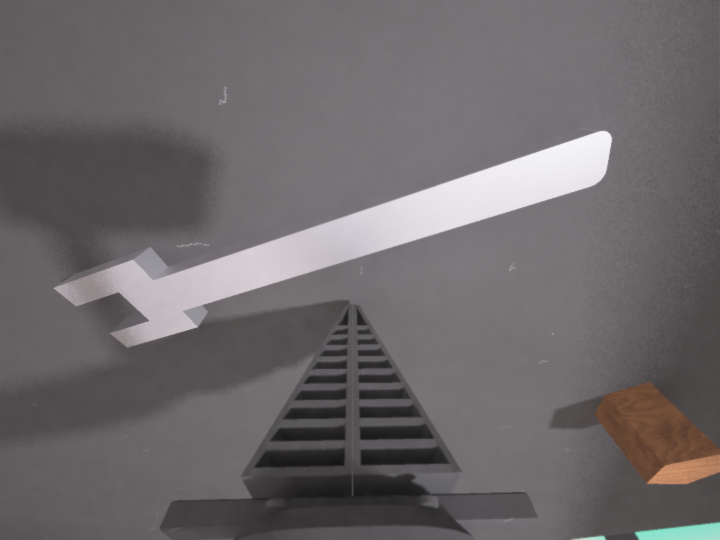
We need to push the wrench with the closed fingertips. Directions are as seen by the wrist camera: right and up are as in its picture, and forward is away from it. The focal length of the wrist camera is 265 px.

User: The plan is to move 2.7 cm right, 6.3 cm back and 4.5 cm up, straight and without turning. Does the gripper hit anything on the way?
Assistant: No

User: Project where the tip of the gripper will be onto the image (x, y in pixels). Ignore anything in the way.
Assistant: (445, 190)

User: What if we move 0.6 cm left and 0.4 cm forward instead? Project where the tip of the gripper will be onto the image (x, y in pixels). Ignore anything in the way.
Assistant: (341, 313)
